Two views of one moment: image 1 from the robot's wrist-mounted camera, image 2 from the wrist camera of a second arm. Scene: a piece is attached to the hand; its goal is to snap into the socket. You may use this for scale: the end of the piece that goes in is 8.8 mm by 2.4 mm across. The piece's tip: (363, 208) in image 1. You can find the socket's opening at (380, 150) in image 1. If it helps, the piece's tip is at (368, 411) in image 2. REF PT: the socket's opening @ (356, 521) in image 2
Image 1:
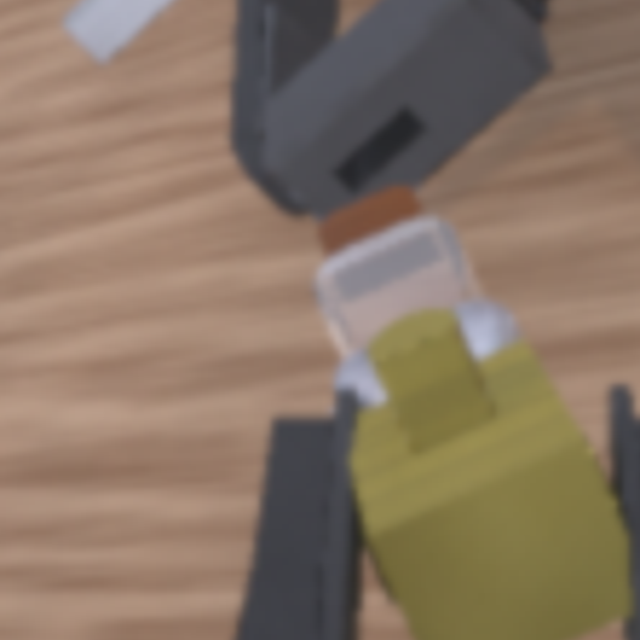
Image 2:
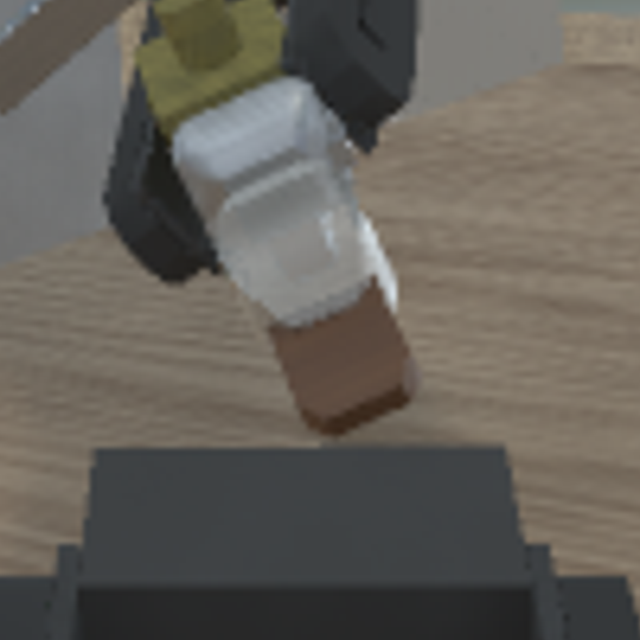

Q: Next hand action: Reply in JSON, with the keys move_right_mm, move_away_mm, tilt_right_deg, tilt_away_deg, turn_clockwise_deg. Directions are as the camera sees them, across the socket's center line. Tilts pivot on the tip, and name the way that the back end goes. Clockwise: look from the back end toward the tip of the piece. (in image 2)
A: {"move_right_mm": -1.3, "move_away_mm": 1.0, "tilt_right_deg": 10, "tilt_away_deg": 1, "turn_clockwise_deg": -21}

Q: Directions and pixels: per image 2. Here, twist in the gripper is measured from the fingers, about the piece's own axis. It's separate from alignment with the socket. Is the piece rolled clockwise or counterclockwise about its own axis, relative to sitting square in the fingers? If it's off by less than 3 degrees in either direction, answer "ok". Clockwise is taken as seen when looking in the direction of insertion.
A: Counterclockwise
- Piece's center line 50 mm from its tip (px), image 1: (471, 469)
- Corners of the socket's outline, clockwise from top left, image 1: (330, 171), (405, 104), (429, 128), (354, 195)
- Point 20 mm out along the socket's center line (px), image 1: (385, 252)
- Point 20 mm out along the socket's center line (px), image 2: (345, 366)
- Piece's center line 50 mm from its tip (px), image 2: (245, 123)
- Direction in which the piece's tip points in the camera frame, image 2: [0.08, 0.27, -0.96]
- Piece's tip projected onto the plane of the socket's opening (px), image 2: (376, 506)
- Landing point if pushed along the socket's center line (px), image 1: (361, 151)
